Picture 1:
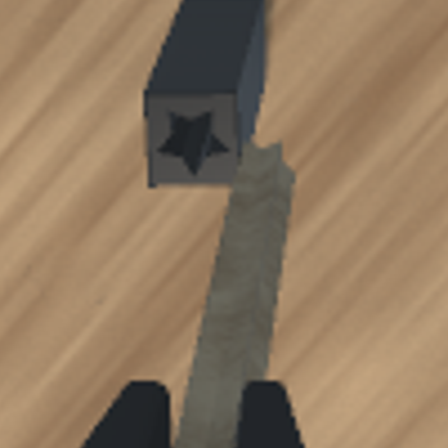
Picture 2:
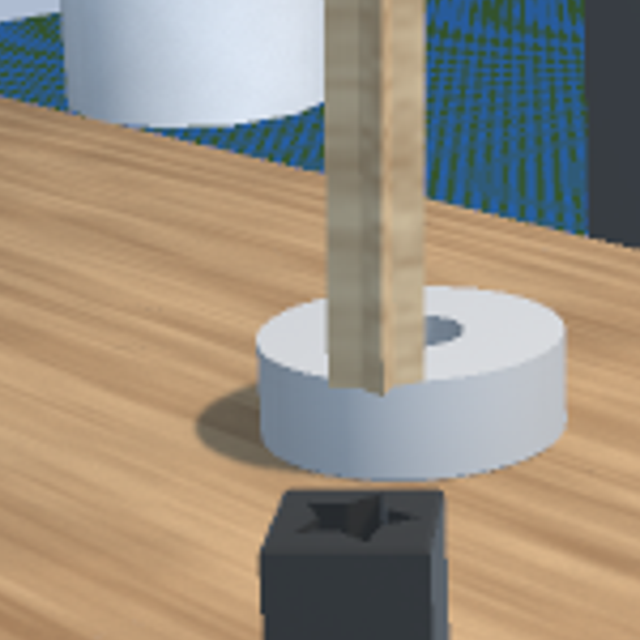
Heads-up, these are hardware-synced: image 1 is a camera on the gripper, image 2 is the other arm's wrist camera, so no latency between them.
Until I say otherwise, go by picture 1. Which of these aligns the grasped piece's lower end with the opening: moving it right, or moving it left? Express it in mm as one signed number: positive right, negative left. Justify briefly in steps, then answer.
Tip at (264,164), opening at (192,140)
Gap along the axis ≈ 7.3 mm
Pushed straight in, it lands at (268,143)
Its miss has a component of 74.9 px right
Scale that way ≈ 8.1 px/mm
Offset = 74.9 / 8.1 = 9.2 mm
So: -9.2
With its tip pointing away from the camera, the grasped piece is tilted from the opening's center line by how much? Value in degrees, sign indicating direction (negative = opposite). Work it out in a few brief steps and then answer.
If it were straight, the grasped piece would be seen about 21° from end-on
It's seen about 23° from end-on
Its tail end leans 23 - 21 = 2° farther from the camera, so its tip points closer to the camera
So: -2
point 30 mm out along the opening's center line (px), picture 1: (161,237)
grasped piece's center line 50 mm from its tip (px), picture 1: (224,377)
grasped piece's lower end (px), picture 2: (373,380)
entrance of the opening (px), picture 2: (354,517)
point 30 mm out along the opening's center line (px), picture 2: (335,116)
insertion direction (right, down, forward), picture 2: [0.02, 0.97, 0.26]
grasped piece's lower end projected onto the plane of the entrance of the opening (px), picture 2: (376,469)
